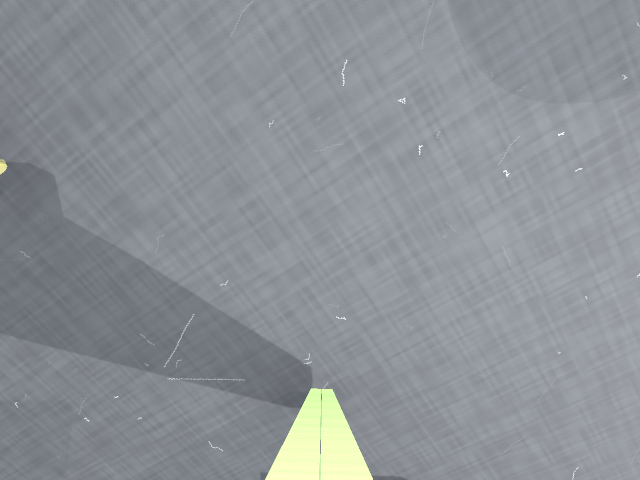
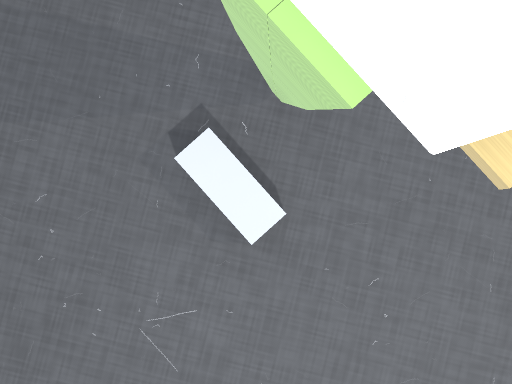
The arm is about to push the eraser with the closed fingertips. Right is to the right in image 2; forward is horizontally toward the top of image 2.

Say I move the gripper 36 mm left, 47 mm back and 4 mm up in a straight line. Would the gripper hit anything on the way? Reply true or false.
true
